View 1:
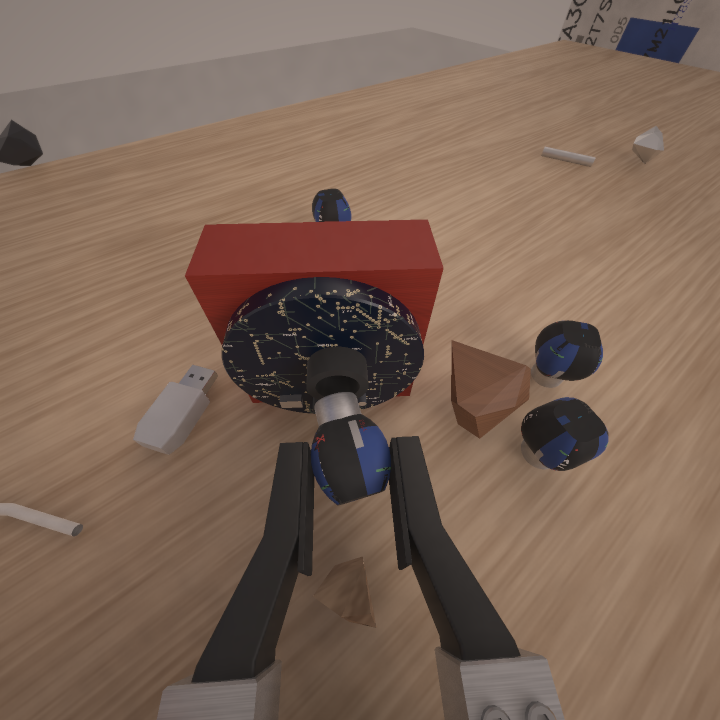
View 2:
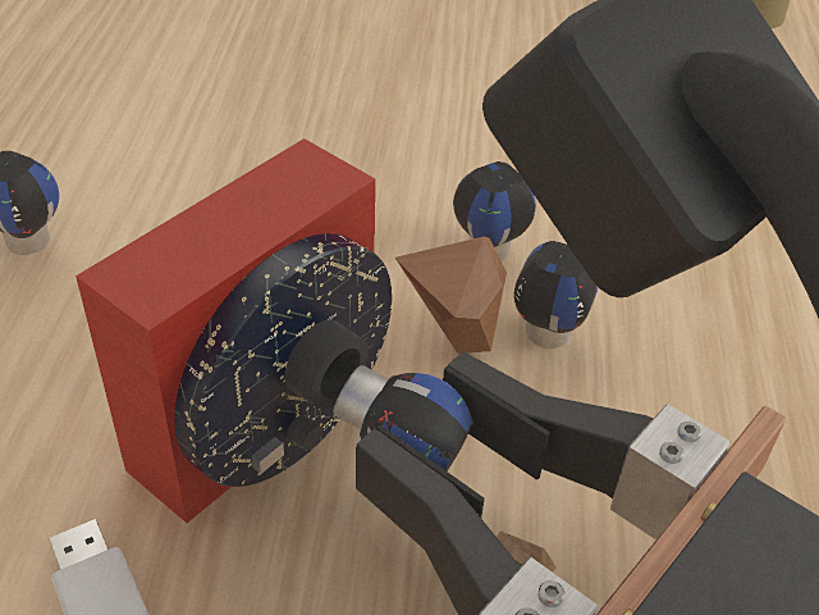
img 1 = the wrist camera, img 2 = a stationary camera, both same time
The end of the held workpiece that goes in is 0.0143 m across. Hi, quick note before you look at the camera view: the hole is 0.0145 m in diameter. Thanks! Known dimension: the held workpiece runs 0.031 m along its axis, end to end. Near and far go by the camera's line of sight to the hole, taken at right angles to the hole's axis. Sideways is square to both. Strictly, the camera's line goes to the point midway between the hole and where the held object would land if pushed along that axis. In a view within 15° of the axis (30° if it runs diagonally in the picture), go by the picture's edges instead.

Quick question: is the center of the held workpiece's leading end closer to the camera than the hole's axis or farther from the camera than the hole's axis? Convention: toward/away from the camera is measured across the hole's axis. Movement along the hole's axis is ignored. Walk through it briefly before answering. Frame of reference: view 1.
View 1: leading end at (335, 400), hole at (337, 387)
View 2: leading end at (347, 389), hole at (340, 373)
Let g be the gap along the axis, d the offset away from view 1's camera, and s the offset to the right in view 1
s ≈ -1.0 mm
In view 1 it looks 4.2 mm out along the axis: 0.85 g + 0.52 d = 4.2
In view 2 it looks 2.2 mm across the axis (down is positive): 0.58 d - 0.82 s = 2.2
Solving: g = 3.5 mm, d = 2.4 mm
=> Farther
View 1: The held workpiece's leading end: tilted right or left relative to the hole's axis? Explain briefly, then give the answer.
Leading end at (335, 400)
30 mm back along its center line: (360, 494)
If it were straight, that would be at (336, 495)
The difference has a component of 24.3 px right
At about 3.51 px/mm, that's 24.3 / 3.51 = 6.9 mm
Its back end leans asin(6.9 / 30) = 13° that way, so its leading end points left
=> Left
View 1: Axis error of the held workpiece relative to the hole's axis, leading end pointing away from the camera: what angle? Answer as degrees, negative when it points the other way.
-10
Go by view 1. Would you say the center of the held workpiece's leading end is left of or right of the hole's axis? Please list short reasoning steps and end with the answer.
Leading end at (335, 400), hole at (337, 387)
Gap along the axis ≈ 3.4 mm
Pushed straight in, it lands at (334, 391)
Its miss has a component of 2.9 px left
Scale that way ≈ 3.01 px/mm
Offset = 2.9 / 3.01 = 1.0 mm
=> Left
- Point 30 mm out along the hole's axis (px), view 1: (339, 480)
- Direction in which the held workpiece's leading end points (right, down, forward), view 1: [-0.28, -0.87, 0.40]
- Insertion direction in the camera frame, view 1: [-0.06, -0.81, 0.58]
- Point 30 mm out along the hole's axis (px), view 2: (433, 438)
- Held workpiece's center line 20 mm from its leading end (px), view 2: (417, 429)
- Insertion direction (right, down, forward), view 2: [-0.76, -0.48, 0.44]
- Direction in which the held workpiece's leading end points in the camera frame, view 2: [-0.87, -0.47, 0.17]
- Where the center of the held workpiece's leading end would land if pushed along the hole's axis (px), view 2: (337, 382)
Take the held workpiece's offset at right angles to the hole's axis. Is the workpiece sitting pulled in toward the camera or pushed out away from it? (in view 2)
Pushed out away from the camera, 1.5 mm.
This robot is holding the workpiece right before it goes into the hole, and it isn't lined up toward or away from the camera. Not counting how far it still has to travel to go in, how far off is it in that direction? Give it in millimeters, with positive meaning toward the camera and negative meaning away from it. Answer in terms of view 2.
-1.5 mm
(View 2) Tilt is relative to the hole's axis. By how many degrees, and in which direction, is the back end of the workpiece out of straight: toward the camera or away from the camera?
16°, away from the camera
